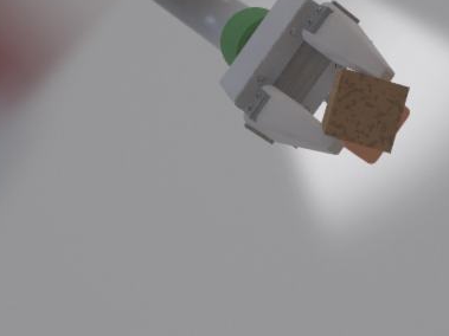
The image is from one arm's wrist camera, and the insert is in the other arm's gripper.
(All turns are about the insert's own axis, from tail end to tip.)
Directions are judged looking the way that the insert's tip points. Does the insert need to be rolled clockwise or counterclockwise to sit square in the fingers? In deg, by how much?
19° counterclockwise

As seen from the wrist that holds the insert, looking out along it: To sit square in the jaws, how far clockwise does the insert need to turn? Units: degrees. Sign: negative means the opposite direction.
-19
